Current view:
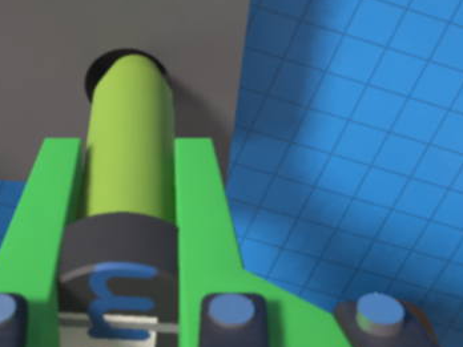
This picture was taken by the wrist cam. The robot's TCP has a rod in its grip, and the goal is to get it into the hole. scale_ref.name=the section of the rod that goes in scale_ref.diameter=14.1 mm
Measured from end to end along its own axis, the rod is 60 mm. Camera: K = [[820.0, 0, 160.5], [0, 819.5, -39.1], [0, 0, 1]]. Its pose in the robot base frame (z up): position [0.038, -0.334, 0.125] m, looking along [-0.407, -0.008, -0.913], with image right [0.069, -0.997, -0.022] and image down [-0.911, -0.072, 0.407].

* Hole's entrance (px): (127, 86)
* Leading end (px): (134, 76)
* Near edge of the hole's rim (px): (131, 48)
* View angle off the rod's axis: 31 degrees
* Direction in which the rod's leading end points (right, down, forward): [0.00, -0.39, 0.92]
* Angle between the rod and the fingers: 6 degrees
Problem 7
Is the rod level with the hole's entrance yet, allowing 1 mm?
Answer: Yes
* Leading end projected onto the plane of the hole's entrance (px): (134, 75)
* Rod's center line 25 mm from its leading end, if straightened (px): (126, 161)
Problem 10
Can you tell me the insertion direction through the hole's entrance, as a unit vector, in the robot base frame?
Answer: [0.00, 0.00, -1.00]
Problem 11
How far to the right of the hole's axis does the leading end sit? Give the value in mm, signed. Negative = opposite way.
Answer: +1.1
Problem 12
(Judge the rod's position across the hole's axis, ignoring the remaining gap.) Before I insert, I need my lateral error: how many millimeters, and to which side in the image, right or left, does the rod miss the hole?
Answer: 1.1 mm, right
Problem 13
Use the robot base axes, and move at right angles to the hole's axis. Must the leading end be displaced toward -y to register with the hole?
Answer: No
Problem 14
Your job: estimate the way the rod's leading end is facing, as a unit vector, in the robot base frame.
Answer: [-0.02, 0.02, -1.00]
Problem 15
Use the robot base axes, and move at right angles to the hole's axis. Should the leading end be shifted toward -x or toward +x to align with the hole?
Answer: -x
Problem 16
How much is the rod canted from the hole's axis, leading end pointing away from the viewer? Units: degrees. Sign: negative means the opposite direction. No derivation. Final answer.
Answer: +1
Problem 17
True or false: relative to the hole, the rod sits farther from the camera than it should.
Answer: False
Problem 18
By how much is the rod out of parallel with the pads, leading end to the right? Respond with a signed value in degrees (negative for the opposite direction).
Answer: 0
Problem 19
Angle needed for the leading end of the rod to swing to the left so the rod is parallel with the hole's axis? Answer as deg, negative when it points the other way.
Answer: -1
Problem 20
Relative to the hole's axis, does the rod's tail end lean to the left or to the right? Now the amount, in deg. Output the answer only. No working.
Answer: 1 degree right
